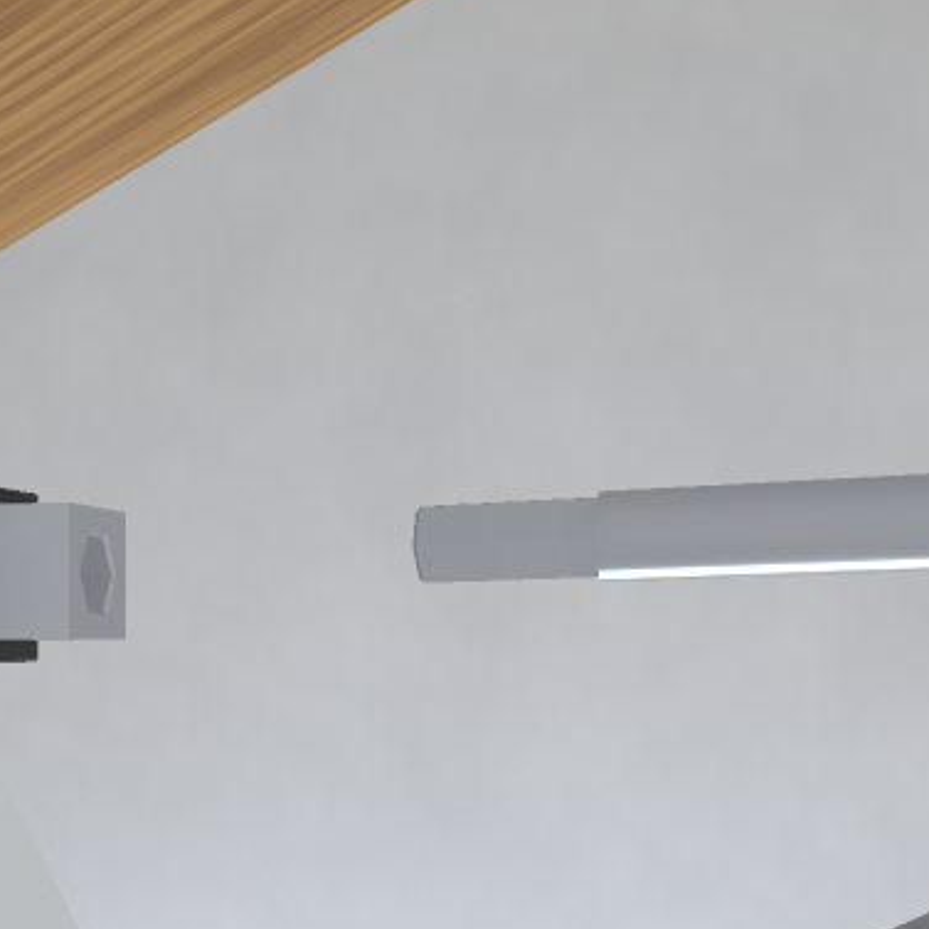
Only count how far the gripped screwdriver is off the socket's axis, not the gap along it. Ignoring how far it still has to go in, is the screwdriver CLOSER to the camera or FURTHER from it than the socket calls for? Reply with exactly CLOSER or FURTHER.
CLOSER

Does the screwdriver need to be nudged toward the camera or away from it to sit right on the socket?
Away from it

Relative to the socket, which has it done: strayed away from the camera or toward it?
toward

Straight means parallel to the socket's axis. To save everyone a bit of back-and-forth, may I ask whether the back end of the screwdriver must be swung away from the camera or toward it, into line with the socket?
Away

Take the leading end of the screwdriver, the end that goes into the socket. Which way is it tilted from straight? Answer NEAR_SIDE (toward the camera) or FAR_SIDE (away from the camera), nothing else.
FAR_SIDE

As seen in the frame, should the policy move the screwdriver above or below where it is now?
Below

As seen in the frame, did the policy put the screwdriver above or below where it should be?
Above
